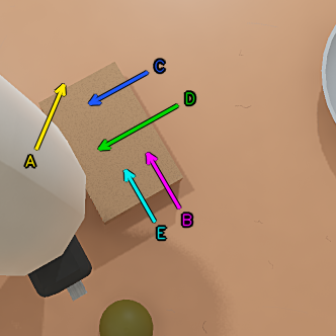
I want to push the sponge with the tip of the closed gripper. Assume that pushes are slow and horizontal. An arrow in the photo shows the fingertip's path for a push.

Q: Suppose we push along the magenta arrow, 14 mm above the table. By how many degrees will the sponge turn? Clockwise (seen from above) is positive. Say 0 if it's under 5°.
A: -12
